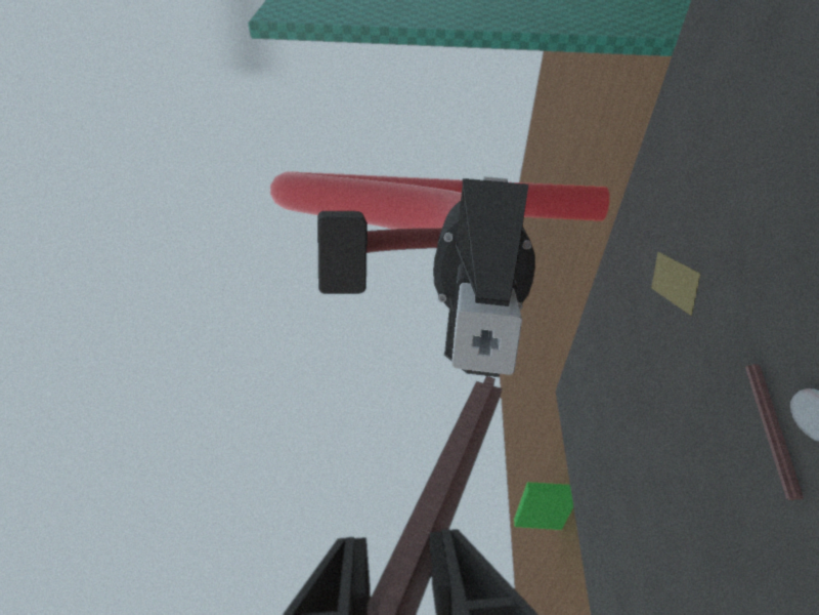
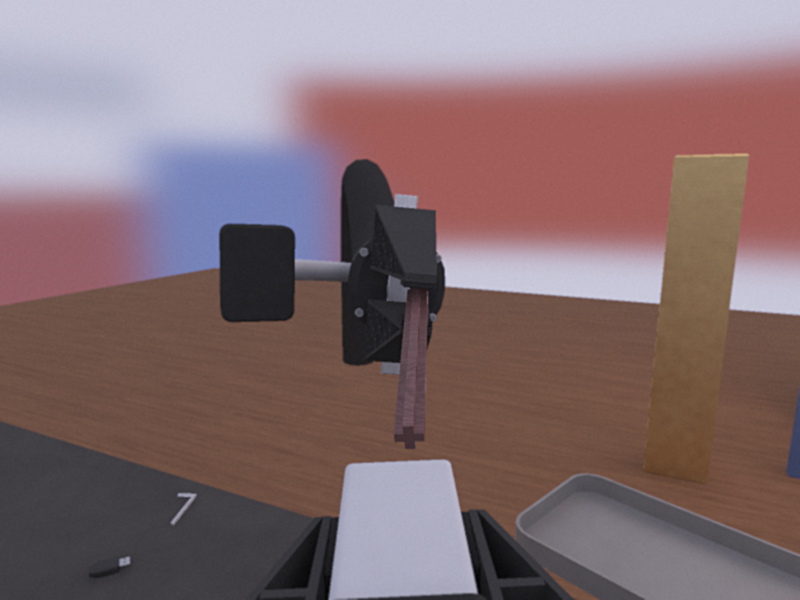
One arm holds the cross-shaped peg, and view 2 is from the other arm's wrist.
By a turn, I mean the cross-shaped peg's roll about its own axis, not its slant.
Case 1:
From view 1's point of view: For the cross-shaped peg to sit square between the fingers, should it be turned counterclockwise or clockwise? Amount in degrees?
9 degrees counterclockwise

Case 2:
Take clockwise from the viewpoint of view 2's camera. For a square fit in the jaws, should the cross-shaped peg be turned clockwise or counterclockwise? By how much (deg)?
9 degrees clockwise
